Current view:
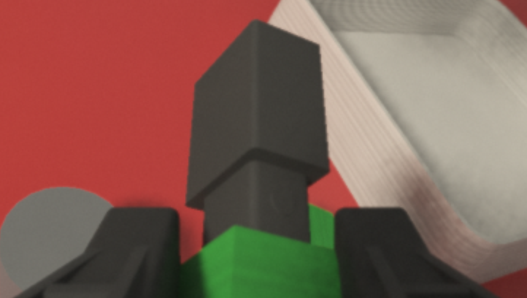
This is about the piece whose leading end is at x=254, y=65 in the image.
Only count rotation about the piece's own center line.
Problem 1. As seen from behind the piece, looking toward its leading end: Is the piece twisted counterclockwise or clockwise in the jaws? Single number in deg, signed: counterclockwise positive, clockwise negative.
-31
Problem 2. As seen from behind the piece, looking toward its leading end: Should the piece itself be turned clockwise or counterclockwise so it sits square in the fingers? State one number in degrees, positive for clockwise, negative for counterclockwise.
-31
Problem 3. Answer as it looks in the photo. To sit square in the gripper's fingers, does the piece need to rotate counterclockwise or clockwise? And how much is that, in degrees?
Counterclockwise, 31°
